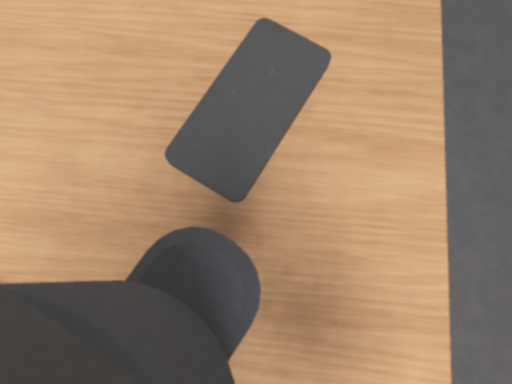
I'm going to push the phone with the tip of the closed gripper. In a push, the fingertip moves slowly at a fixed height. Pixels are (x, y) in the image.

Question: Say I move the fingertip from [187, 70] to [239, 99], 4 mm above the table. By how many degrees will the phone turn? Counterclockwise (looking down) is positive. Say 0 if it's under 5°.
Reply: 0
